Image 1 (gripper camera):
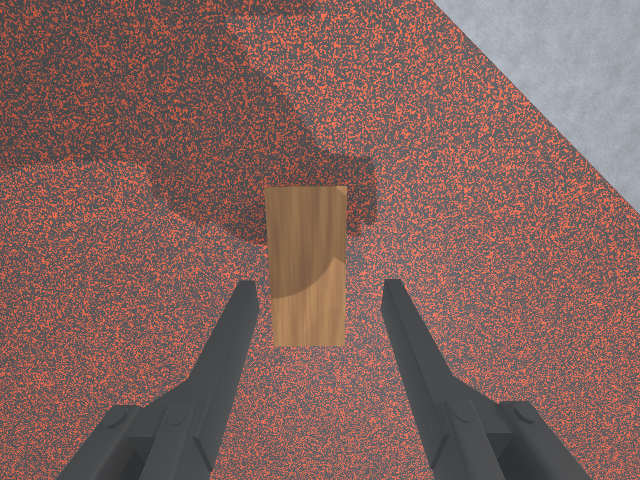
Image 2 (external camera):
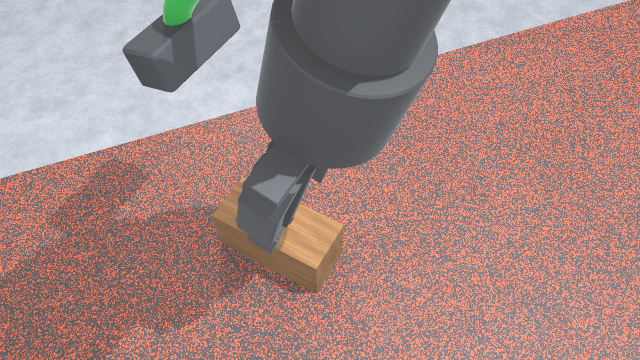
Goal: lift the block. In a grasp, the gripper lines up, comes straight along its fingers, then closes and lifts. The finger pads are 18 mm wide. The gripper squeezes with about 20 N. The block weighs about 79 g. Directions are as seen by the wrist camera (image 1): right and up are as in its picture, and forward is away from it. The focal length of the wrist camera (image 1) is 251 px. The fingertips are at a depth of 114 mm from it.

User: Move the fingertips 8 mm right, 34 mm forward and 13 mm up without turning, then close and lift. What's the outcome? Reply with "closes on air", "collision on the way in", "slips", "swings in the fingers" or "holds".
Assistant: collision on the way in
